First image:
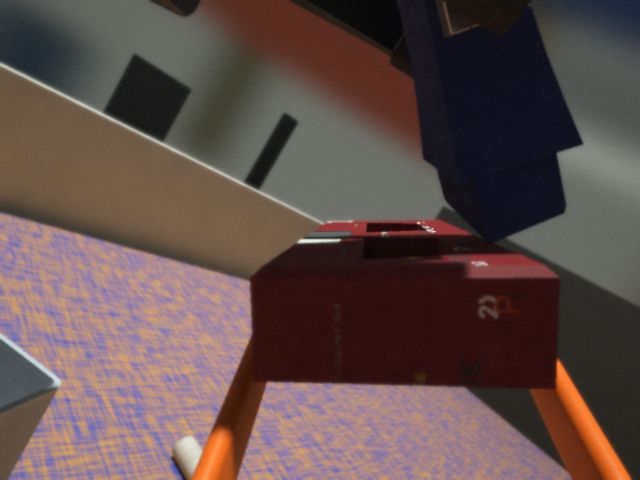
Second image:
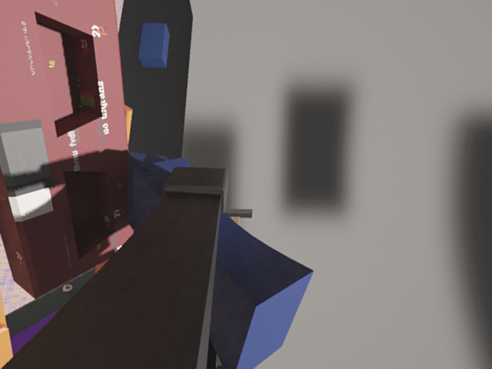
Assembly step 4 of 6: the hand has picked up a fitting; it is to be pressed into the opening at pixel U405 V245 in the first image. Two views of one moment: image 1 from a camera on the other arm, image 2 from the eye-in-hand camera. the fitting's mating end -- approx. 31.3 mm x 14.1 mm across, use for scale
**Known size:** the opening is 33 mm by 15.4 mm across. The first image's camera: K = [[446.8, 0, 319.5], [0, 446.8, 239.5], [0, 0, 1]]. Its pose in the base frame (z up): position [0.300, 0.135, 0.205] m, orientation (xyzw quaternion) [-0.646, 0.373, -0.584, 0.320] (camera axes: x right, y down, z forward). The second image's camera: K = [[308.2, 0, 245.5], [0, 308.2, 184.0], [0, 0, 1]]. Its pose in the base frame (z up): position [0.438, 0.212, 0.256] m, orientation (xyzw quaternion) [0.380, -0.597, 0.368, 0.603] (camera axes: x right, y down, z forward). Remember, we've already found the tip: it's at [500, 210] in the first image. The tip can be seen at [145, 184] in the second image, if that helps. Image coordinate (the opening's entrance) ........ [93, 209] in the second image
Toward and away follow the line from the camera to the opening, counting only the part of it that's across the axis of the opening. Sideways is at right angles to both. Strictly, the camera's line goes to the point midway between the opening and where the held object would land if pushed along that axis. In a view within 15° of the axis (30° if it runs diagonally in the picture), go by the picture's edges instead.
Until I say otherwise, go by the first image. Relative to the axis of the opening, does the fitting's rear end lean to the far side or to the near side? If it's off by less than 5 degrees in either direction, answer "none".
Near side
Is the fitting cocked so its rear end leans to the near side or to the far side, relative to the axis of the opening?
Near side
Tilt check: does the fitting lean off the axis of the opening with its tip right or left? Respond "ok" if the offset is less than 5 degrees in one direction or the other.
Right
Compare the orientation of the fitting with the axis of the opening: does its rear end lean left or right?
Left
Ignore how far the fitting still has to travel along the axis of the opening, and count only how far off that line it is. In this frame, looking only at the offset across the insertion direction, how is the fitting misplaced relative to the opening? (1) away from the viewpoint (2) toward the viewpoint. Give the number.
1
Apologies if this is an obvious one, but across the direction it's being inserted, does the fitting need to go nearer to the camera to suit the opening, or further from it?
nearer
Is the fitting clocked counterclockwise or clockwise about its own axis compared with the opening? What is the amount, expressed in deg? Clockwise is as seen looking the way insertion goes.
2 degrees counterclockwise
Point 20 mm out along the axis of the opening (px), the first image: [404, 133]
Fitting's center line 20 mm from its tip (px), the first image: [476, 105]
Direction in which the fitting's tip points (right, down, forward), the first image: [0.32, 0.91, 0.26]
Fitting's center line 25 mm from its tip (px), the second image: [177, 222]
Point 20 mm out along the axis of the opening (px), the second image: [130, 228]
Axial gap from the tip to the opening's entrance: 5.8 mm
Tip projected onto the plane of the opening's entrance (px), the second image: [134, 180]
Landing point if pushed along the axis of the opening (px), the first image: [499, 241]
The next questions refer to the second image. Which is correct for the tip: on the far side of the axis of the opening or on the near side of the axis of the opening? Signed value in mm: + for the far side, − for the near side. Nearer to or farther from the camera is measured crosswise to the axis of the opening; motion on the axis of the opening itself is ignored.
10.7
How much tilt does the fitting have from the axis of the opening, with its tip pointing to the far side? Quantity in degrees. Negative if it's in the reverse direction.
6
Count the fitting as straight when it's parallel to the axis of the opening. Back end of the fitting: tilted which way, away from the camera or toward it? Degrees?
Toward the camera, 6°
